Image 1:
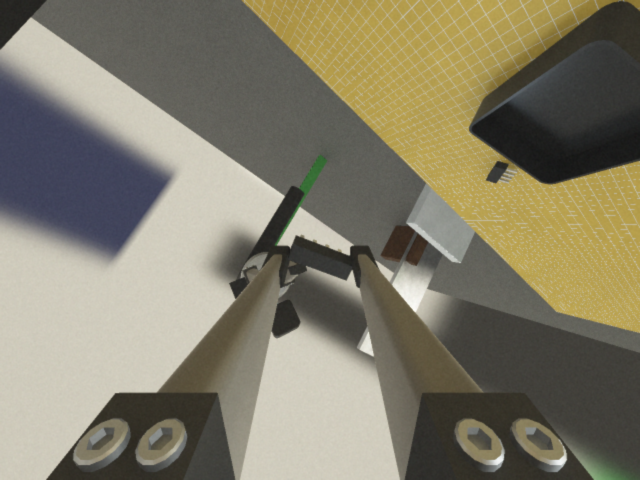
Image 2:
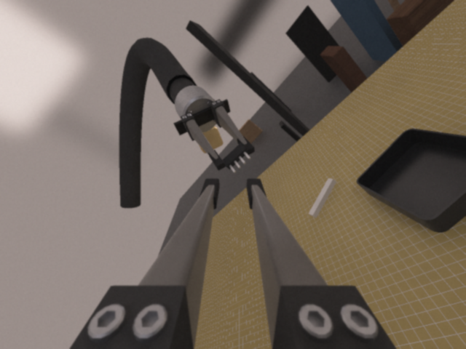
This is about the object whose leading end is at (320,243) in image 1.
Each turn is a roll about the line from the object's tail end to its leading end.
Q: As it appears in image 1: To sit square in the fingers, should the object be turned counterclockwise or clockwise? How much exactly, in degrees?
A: 23 degrees counterclockwise

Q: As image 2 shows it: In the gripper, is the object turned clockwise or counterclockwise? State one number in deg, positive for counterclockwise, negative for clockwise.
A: +23
